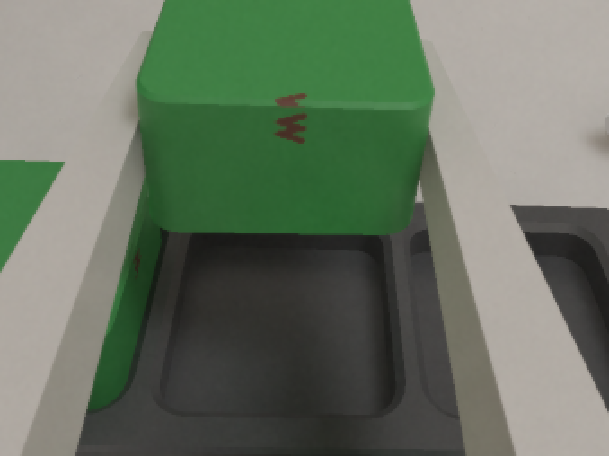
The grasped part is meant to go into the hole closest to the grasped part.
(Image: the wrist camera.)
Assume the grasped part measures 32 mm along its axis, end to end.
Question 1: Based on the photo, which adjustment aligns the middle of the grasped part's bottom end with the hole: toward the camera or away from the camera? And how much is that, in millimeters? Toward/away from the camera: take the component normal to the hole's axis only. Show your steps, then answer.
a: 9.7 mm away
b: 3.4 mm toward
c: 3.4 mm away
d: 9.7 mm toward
Lower end at (285, 147), hole at (283, 301)
Gap along the axis ≈ 42.4 mm
Pushed straight in, it lands at (281, 269)
Its miss has a component of 32.4 px away from the camera
Scale that way ≈ 3.34 px/mm
Offset = 32.4 / 3.34 = 9.7 mm
Answer: d
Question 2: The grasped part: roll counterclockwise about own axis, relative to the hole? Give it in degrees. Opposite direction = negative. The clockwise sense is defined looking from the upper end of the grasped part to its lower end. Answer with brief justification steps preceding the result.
Across its lower end, its midline runs from (171, 144) to (396, 149)
Matched to the hole, that would run from (171, 142) to (396, 151)
So it's rolled about 1° counterclockwise
Answer: 1
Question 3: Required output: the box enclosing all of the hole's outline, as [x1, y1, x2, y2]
[152, 216, 399, 410]
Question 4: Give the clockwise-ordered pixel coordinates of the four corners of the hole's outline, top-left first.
(192, 216), (382, 222), (399, 410), (152, 406)
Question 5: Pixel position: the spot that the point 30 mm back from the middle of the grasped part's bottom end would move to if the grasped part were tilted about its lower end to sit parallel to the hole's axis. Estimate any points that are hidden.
(289, 35)
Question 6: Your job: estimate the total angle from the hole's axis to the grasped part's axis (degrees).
1 deg
